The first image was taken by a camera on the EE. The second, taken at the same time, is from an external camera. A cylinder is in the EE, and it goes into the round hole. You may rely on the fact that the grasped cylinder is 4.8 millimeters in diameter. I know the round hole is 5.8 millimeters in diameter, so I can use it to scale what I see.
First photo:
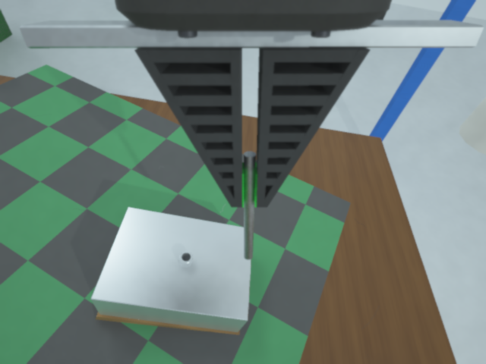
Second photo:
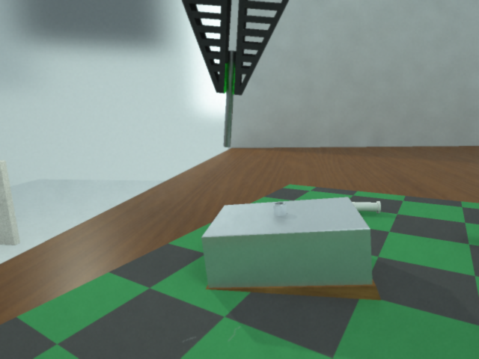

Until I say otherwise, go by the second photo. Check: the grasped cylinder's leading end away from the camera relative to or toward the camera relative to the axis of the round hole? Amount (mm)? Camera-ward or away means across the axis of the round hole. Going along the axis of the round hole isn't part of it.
away, 16 mm
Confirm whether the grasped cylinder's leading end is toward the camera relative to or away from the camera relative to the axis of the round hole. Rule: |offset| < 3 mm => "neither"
away
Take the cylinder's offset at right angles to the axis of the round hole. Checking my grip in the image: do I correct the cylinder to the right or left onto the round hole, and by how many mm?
Right, 30 mm
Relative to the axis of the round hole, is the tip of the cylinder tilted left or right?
left
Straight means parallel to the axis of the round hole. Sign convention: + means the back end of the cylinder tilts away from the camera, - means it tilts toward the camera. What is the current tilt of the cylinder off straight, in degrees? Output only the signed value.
-17
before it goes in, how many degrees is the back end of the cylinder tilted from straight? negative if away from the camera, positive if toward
+17°
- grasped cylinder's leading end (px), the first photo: (248, 256)
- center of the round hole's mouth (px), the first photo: (186, 256)
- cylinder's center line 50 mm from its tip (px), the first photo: (249, 175)
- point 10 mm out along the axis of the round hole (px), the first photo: (187, 250)
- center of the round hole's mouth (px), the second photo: (279, 203)
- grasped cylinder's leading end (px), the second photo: (226, 146)
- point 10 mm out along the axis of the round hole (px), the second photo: (277, 188)
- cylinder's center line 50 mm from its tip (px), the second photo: (231, 69)
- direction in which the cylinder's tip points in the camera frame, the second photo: [-0.07, 0.89, 0.46]
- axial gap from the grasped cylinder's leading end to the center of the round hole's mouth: 39 mm
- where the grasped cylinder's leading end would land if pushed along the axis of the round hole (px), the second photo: (233, 201)
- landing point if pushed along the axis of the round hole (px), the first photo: (234, 283)
